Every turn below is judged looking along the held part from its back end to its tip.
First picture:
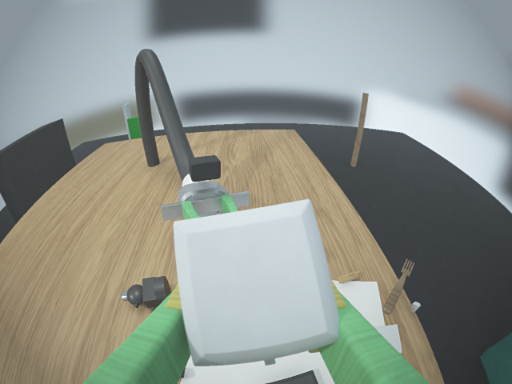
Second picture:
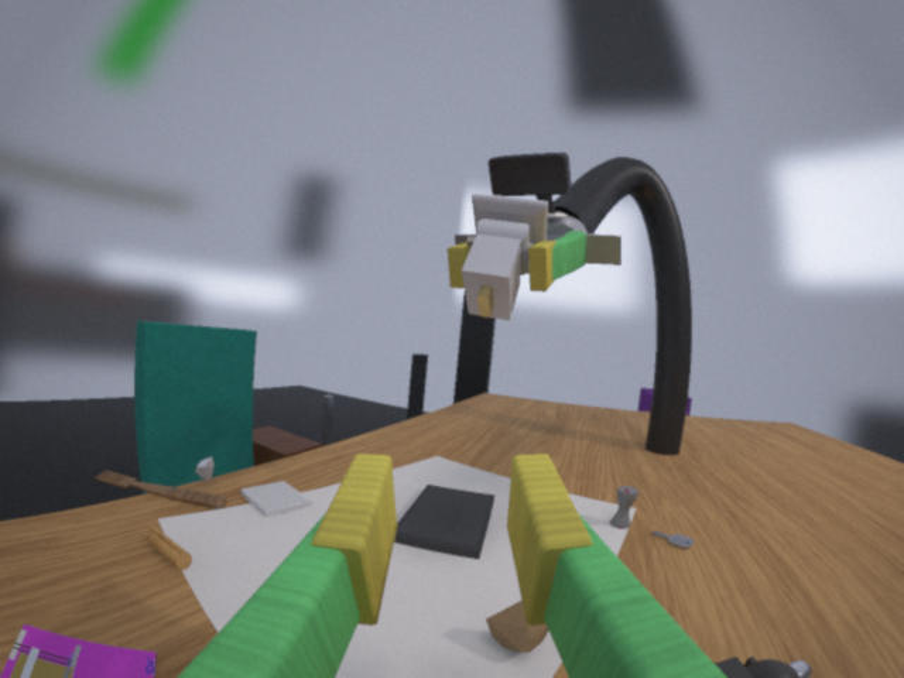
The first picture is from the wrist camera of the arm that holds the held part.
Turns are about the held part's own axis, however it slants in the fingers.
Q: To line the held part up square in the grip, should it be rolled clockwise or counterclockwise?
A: Clockwise
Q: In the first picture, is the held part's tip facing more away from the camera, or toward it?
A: Away
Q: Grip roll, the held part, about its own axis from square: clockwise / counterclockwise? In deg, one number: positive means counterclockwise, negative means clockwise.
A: 10
